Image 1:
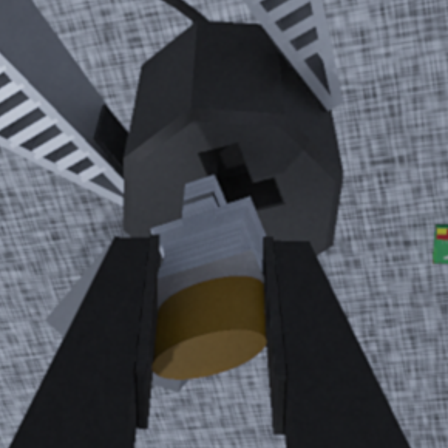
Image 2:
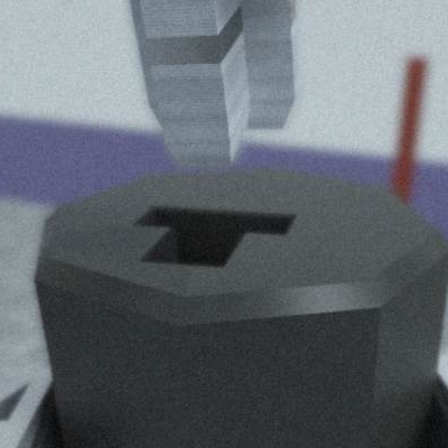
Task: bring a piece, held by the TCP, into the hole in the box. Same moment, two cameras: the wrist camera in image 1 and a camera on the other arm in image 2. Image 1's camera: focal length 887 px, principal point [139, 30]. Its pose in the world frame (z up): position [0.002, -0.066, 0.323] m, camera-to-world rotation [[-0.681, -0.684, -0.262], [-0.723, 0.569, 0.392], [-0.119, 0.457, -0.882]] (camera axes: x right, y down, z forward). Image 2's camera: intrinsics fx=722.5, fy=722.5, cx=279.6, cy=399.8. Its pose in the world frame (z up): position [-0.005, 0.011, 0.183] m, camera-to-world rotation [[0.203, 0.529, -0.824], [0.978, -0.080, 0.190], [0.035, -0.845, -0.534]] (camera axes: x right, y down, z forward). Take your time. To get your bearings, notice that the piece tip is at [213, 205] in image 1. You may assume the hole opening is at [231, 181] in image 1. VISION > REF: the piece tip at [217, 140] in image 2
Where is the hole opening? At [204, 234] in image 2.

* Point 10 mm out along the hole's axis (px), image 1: [231, 207]
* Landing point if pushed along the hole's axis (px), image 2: [222, 245]
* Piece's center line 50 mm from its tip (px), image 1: [208, 348]

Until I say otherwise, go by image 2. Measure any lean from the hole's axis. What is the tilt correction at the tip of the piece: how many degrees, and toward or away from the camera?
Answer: 7° toward the camera

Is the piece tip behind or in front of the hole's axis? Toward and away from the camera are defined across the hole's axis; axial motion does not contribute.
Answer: In front

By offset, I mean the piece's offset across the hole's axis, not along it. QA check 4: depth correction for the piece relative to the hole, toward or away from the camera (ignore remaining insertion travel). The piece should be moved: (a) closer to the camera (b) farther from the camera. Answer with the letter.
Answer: b

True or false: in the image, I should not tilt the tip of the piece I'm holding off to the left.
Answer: False

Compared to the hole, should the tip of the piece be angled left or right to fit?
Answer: Left.
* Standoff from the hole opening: 12.1 mm
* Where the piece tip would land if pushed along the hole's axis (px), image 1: [214, 173]
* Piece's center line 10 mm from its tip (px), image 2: [205, 43]
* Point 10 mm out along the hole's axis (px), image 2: [200, 152]
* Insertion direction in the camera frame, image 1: [0.09, -0.44, 0.89]

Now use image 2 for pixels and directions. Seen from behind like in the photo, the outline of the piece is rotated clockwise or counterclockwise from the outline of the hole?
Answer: counterclockwise
